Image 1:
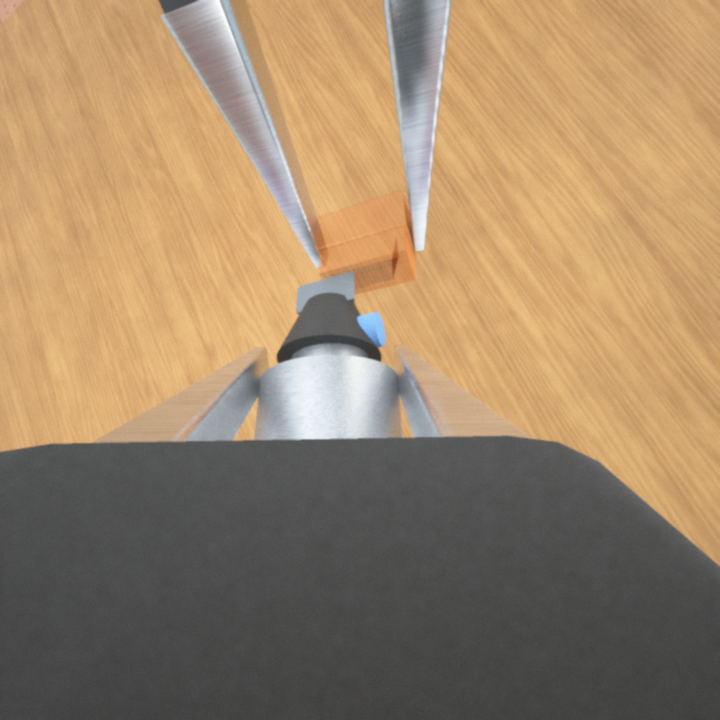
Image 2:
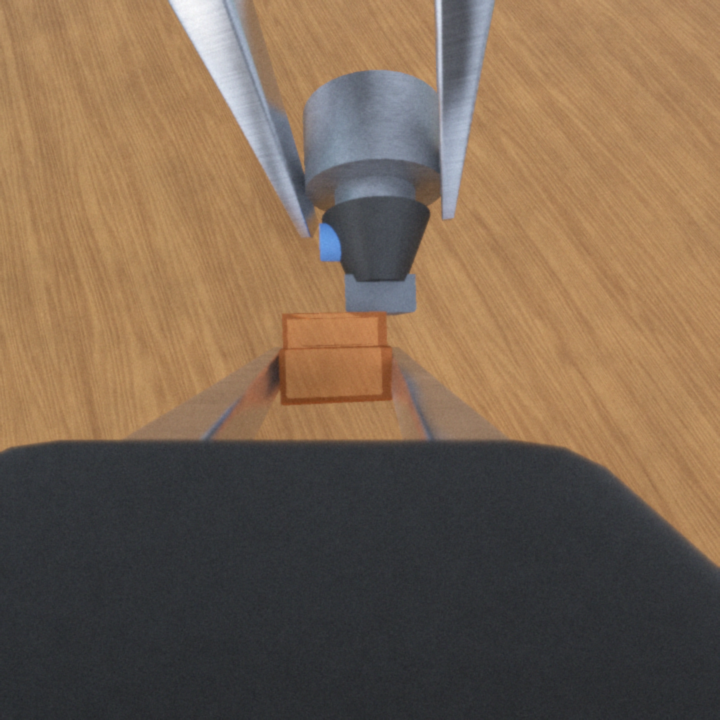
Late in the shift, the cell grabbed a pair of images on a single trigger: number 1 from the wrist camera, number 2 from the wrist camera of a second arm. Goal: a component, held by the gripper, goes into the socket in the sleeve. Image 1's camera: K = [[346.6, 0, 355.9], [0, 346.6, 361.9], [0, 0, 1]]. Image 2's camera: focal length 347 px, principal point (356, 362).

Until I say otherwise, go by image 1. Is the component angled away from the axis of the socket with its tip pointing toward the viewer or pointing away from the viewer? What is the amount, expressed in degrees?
0°
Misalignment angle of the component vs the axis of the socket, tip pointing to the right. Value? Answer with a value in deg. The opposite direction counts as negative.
0
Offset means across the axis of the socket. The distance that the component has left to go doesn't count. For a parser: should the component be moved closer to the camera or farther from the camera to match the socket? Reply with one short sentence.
It should be moved closer to the camera.
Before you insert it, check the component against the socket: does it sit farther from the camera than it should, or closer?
Farther
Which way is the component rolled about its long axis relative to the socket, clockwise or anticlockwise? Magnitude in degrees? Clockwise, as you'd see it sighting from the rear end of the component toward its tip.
Anticlockwise, 1°
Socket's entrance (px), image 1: (368, 276)
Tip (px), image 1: (330, 285)
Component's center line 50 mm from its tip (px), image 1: (329, 382)
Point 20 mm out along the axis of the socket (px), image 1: (370, 313)
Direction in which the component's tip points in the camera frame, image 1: [-0.02, -0.90, 0.43]
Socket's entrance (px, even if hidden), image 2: (333, 315)
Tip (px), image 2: (378, 314)
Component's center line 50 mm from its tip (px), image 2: (374, 194)
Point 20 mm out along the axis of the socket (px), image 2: (332, 267)
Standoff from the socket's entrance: 0.2 mm
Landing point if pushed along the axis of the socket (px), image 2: (378, 314)
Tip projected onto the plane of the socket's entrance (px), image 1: (330, 285)
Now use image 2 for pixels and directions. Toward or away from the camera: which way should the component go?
Toward the camera
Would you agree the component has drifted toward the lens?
No
